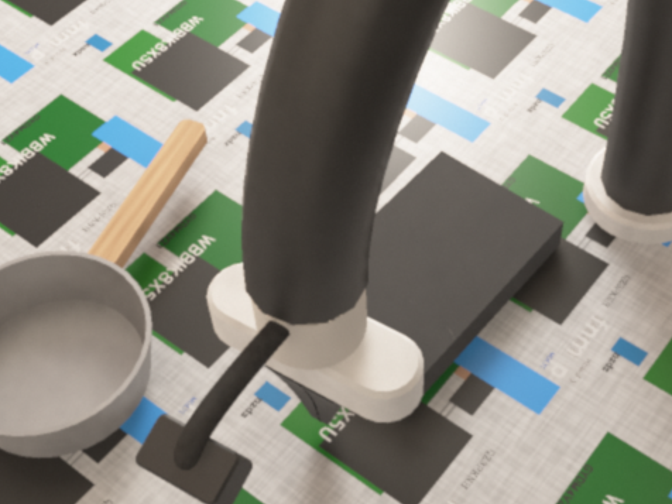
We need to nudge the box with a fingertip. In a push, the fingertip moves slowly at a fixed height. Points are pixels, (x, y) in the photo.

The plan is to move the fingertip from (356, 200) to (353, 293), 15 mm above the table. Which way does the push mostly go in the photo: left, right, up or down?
down

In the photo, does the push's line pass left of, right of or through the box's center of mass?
Left of it

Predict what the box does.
It slides, and turns counterclockwise by about 20° (seen from above).
